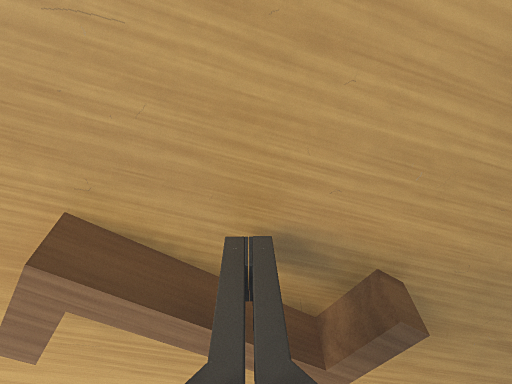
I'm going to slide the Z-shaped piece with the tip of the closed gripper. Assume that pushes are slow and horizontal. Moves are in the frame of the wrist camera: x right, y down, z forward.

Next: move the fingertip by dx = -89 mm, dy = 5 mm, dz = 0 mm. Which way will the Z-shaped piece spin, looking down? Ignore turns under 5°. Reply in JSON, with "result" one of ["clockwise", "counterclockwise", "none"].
{"result": "counterclockwise"}

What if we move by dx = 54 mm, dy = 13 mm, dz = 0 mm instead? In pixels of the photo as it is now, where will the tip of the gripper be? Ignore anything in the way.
[383, 287]
